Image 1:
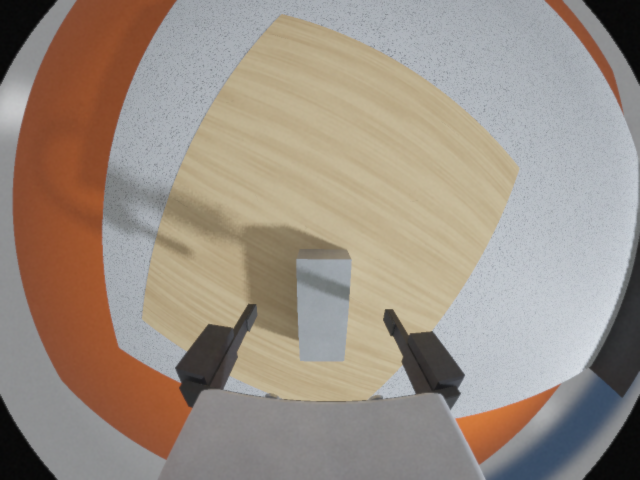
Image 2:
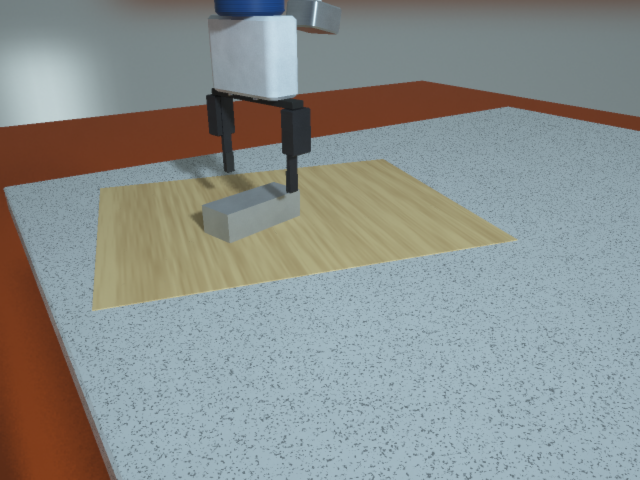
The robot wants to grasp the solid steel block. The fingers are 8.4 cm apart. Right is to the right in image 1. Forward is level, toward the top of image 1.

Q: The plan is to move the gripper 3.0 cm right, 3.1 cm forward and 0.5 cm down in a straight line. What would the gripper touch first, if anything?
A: Nothing
